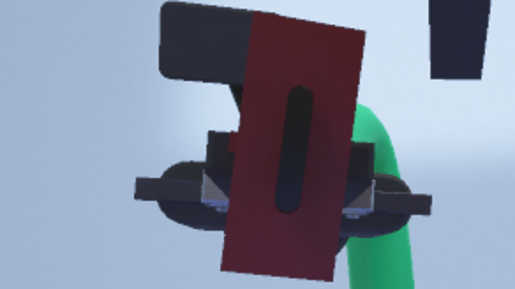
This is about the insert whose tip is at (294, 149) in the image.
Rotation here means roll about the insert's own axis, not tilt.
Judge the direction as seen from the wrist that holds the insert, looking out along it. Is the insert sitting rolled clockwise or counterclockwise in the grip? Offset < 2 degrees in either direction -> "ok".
counterclockwise

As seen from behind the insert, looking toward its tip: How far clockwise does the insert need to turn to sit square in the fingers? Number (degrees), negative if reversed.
3.9

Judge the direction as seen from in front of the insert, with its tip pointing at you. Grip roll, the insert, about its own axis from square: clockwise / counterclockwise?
clockwise

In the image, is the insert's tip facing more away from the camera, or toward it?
toward
